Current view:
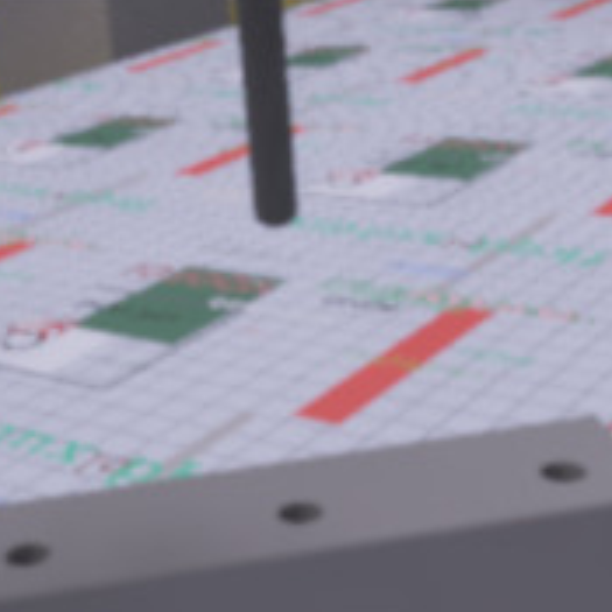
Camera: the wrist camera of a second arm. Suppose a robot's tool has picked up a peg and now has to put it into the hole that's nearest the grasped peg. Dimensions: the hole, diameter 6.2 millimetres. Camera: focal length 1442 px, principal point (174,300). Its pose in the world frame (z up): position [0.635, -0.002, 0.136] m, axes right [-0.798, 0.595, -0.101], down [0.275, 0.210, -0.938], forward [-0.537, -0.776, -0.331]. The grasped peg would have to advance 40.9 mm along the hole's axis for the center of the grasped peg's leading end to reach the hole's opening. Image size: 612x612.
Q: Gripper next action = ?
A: It's lined up and straight, so slide it straight in.
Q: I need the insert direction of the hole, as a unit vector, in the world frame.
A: [0.00, 0.00, -1.00]
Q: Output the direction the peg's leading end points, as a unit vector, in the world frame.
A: [0.00, 0.00, -1.00]
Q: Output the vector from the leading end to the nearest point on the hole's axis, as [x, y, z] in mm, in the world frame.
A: [0.1, 0.1, 0.0]
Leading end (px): (276,223)
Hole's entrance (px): (300,511)
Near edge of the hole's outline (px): (301,522)
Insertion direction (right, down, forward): [0.10, 0.94, 0.33]
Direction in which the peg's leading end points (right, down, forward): [0.10, 0.94, 0.33]
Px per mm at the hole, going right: 7.4
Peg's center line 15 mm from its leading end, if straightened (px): (267,107)
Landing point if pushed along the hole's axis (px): (300,511)
